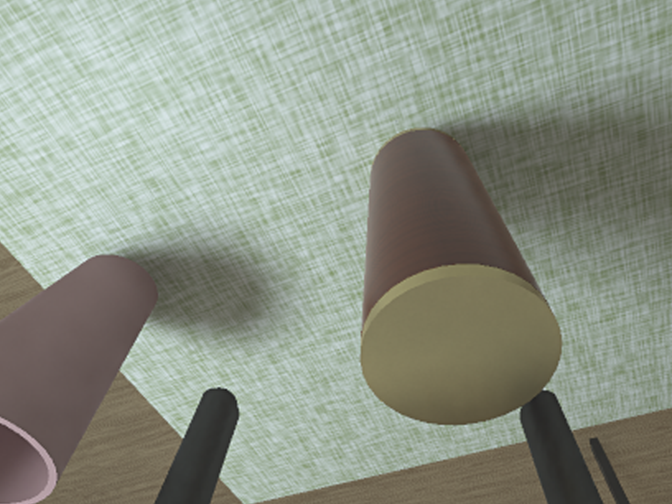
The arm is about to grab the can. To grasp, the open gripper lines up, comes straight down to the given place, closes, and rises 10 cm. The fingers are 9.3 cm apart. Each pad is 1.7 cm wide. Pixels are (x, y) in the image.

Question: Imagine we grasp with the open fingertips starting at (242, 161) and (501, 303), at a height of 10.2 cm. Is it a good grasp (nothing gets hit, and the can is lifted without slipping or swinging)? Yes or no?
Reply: No
